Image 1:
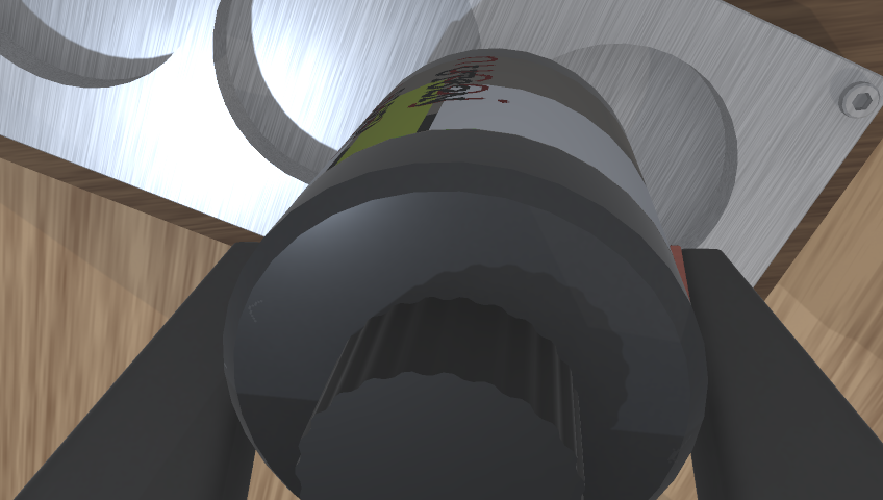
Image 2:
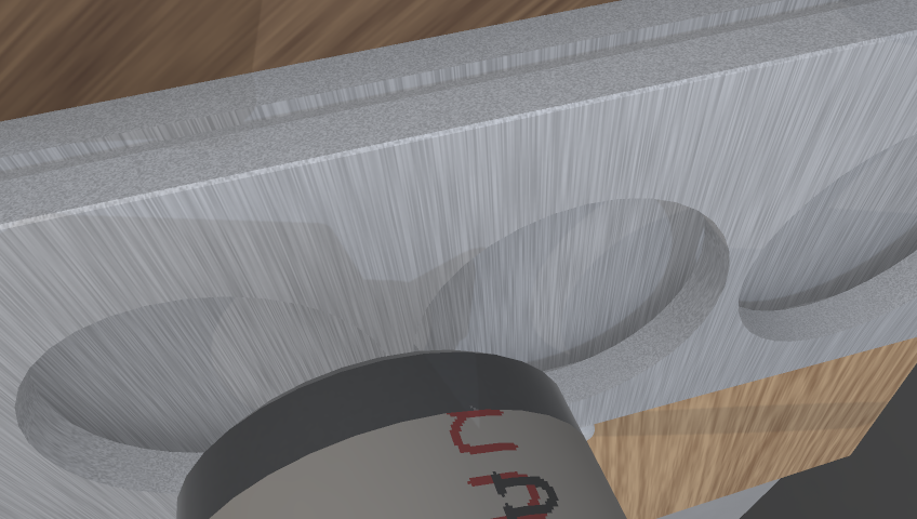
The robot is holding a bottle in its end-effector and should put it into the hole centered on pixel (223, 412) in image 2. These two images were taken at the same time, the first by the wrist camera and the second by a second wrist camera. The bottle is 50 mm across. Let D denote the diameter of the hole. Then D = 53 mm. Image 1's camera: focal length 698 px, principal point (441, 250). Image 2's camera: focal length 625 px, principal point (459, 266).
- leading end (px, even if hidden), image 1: (492, 187)
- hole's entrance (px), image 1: (604, 175)
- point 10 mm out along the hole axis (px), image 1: (613, 193)
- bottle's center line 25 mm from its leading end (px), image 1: (481, 245)
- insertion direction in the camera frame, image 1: [0.05, -0.43, 0.90]
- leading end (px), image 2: (384, 464)
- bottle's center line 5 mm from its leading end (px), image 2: (393, 499)
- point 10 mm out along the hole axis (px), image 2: (223, 473)
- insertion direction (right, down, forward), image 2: [-0.24, -0.72, 0.66]
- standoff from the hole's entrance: 1.78 cm
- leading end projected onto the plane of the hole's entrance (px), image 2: (365, 355)
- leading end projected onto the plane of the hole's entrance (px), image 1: (491, 156)

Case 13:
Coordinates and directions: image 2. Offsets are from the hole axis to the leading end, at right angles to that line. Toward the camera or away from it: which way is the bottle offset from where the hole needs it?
Toward

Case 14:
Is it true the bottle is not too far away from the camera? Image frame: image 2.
Yes

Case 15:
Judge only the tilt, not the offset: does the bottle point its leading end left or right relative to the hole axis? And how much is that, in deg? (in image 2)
4° left

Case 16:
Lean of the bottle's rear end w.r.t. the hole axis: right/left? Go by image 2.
right

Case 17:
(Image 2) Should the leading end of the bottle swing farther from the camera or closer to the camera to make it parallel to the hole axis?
closer

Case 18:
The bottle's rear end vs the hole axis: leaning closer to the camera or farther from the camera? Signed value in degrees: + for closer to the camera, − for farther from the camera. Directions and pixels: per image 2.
3

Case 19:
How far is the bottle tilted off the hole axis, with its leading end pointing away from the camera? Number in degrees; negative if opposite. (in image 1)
2

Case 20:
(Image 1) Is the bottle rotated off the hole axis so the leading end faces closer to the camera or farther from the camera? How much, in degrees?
2° farther
